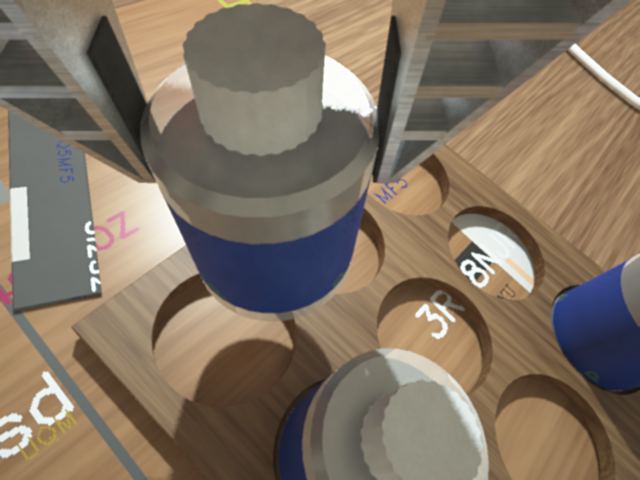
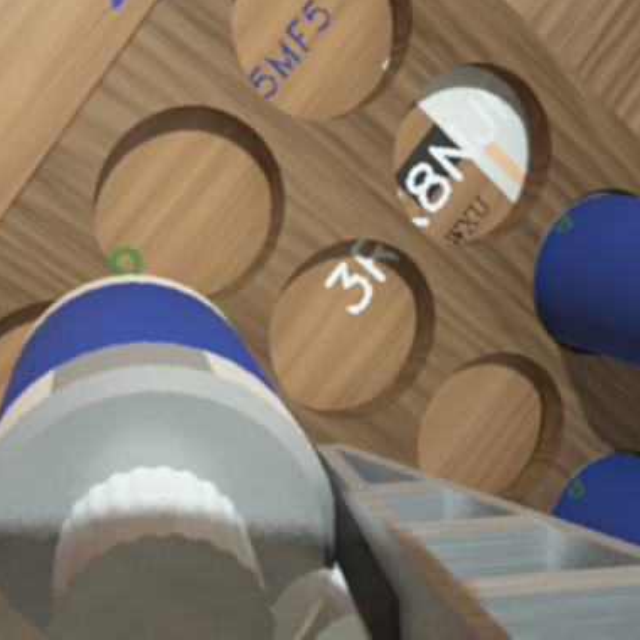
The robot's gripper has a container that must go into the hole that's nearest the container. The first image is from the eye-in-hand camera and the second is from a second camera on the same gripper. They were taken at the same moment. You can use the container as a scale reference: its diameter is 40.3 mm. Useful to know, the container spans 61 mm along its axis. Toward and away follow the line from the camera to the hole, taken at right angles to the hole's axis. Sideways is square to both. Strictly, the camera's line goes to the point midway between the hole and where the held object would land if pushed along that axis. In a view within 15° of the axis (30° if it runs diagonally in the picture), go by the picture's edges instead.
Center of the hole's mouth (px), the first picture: (227, 331)
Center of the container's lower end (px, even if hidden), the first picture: (275, 251)
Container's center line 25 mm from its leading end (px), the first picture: (270, 195)
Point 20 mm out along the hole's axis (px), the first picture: (231, 309)
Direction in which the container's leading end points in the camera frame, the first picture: [-0.04, 0.50, 0.86]
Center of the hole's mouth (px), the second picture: (57, 399)
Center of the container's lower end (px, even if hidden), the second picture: (131, 387)
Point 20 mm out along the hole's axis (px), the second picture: (71, 436)
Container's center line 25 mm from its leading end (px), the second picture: (139, 452)
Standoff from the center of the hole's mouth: 32 mm
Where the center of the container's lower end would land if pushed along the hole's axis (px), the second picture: (95, 337)
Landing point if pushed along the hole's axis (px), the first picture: (260, 297)
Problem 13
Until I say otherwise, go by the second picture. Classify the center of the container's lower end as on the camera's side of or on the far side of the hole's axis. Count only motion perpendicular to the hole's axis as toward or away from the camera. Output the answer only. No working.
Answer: Camera's side
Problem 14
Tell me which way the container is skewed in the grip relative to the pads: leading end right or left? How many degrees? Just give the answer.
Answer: 2° left
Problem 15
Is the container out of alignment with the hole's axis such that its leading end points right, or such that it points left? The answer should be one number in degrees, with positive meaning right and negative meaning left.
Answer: 11
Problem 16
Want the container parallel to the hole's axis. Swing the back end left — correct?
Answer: No
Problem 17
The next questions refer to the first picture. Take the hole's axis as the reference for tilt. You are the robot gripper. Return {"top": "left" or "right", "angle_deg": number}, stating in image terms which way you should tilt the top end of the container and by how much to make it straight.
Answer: {"top": "right", "angle_deg": 11}
